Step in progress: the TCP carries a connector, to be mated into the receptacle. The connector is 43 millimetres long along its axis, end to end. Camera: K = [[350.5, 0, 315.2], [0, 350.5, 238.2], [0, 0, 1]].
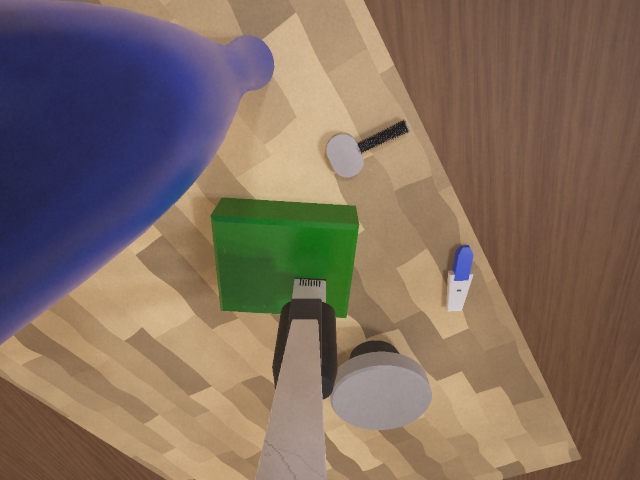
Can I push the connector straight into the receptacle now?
Yes. It's lined up and straight, so push it straight in.
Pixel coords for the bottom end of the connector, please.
(309, 286)
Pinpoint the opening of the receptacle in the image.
(309, 285)
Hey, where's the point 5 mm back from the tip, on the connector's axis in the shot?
(309, 295)
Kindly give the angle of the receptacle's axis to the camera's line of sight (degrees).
38°
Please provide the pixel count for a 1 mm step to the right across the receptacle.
2.7
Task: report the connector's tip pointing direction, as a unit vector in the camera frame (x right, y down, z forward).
[0.02, -0.51, 0.86]
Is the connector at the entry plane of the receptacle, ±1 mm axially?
Yes
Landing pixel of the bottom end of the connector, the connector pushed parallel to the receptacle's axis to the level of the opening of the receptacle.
(309, 285)
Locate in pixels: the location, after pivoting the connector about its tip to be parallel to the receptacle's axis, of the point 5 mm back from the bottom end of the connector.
(309, 295)
